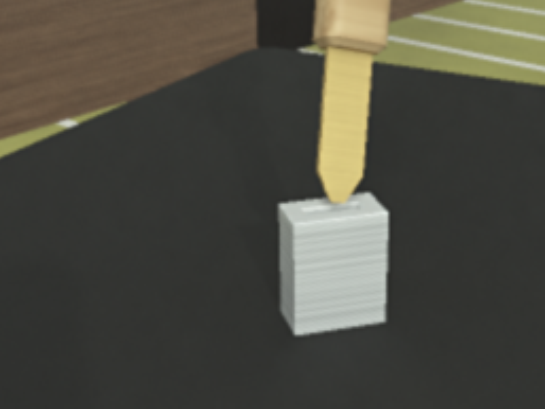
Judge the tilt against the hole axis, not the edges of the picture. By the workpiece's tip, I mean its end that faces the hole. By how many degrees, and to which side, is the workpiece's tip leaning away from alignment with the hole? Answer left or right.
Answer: 4 degrees, left

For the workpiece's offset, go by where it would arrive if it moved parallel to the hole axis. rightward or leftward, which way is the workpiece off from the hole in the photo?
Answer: rightward

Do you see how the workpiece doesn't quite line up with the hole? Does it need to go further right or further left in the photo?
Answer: It needs to go further left.

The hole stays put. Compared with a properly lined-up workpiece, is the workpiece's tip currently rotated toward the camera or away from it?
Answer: The tip is rotated 26° toward the camera.

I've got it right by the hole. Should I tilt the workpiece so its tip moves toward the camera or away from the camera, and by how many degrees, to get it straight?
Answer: Tip away from the camera, 26°

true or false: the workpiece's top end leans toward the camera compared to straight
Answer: false

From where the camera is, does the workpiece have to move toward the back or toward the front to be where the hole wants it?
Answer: back
